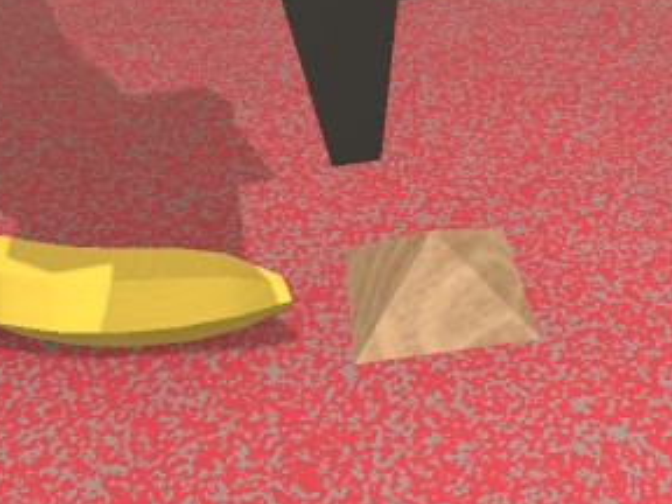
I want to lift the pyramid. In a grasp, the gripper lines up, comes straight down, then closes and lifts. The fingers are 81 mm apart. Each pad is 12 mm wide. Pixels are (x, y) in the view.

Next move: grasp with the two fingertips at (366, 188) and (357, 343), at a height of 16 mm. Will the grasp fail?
Yes.
